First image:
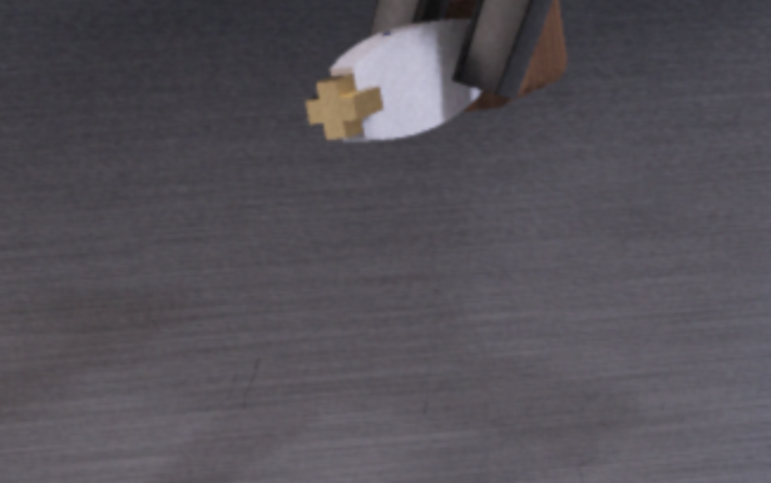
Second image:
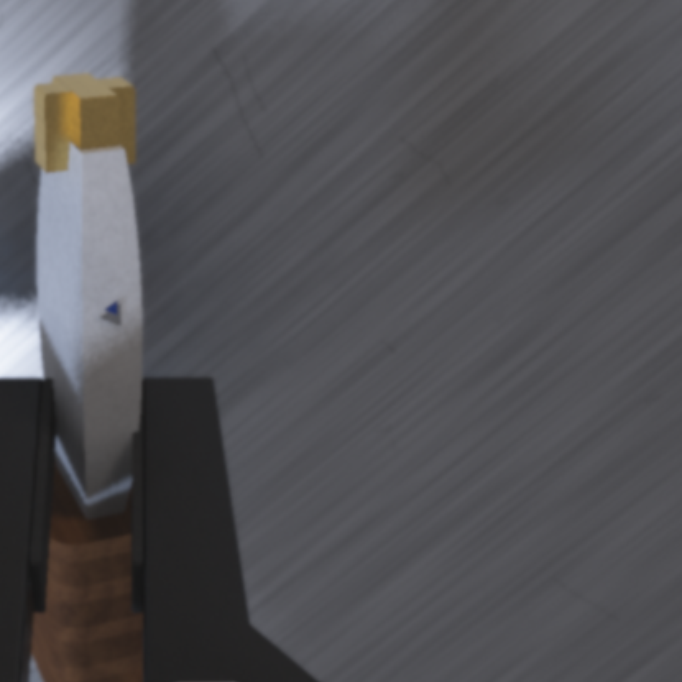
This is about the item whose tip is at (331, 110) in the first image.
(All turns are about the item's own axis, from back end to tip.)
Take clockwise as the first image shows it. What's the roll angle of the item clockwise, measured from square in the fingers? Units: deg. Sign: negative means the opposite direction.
-20

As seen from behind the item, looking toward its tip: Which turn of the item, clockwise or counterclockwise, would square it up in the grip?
Counterclockwise

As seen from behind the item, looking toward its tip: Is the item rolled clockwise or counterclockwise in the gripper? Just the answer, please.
Clockwise

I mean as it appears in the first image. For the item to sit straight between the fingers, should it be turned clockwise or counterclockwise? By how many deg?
Clockwise, 20°
